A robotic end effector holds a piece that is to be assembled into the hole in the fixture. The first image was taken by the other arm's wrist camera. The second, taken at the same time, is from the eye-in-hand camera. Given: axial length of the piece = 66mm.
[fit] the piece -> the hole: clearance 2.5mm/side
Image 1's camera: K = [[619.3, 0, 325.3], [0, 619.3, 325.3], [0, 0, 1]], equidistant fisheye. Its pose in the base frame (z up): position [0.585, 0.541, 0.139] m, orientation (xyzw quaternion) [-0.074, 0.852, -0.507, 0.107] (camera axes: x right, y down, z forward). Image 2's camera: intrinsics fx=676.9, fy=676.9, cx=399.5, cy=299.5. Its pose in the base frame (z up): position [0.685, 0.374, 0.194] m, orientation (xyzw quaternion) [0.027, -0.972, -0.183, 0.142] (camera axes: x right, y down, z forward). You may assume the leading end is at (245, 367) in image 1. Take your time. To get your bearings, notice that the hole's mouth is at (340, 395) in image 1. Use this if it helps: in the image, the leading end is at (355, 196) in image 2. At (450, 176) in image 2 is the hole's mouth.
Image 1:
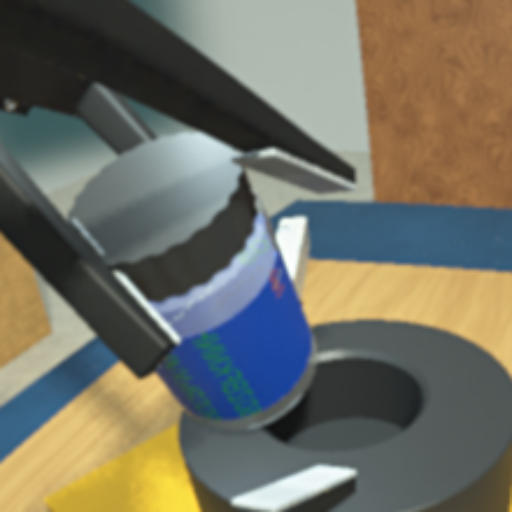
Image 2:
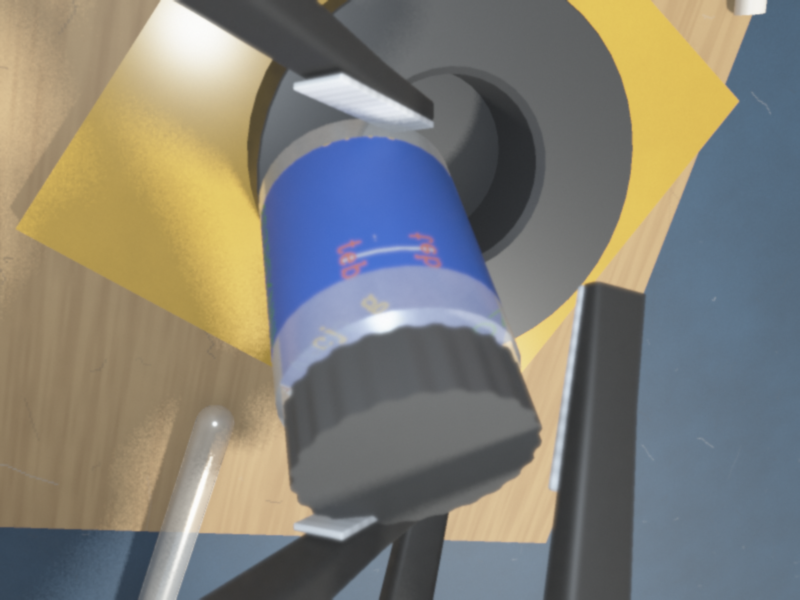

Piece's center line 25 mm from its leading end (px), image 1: (215, 314)
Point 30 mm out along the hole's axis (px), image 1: (329, 299)
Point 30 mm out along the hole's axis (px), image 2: (500, 205)
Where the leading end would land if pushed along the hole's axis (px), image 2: (346, 186)
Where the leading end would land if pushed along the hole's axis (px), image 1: (252, 398)
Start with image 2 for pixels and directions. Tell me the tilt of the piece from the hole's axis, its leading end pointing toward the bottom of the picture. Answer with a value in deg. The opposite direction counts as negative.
-25
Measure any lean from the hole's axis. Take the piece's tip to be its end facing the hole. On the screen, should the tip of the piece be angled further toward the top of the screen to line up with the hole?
No
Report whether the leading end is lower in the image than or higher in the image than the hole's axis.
Lower
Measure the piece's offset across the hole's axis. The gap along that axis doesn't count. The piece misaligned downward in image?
Yes
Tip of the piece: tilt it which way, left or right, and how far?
3° to the left
